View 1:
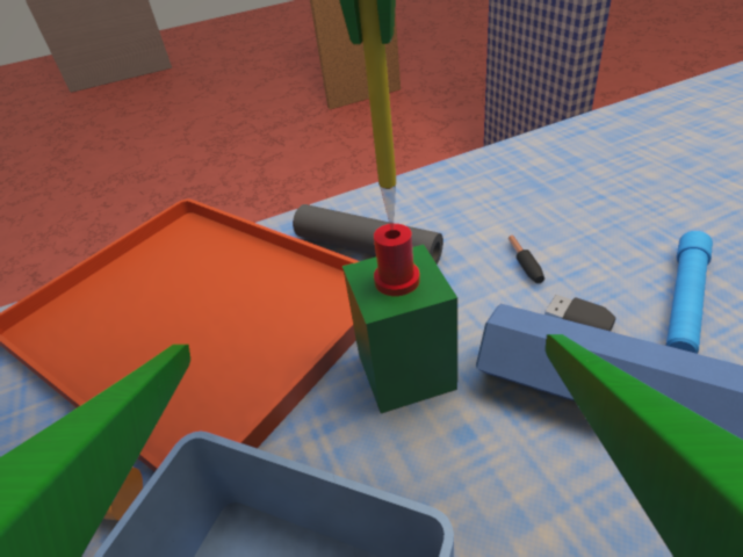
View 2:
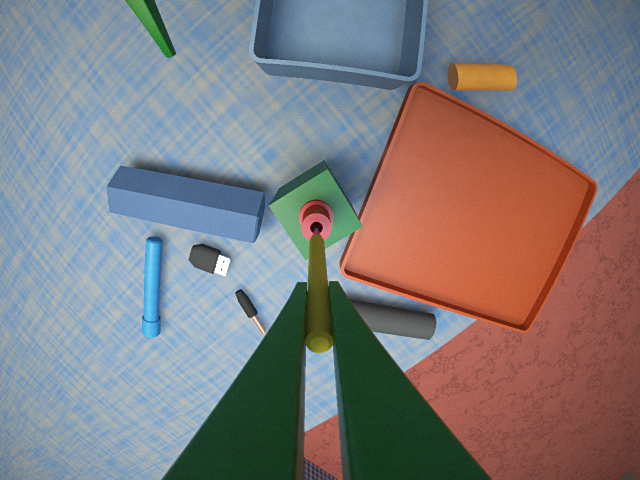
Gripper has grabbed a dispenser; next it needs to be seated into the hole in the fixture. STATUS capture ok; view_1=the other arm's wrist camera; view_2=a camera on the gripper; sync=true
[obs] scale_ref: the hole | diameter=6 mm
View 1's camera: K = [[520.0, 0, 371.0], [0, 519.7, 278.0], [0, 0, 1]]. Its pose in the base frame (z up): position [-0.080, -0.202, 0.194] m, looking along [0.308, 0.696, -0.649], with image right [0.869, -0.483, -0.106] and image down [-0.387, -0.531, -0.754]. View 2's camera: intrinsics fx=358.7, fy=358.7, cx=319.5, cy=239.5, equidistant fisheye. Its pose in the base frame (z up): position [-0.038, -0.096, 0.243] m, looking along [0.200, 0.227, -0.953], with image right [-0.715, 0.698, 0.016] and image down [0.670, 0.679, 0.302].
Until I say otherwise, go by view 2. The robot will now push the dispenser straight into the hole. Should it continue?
Yes. It's lined up and straight, so guide it straight in.
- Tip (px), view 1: [392, 229]
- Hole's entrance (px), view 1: [392, 234]
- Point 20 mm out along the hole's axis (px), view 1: [387, 187]
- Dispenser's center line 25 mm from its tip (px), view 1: [386, 169]
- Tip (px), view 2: [316, 229]
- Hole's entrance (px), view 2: [316, 227]
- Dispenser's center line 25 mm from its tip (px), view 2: [316, 246]
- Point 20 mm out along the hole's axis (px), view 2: [316, 240]
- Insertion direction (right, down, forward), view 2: [-0.02, -0.30, 0.95]
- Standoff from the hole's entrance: 2 mm
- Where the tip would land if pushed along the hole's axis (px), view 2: [316, 228]
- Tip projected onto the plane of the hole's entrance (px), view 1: [392, 234]
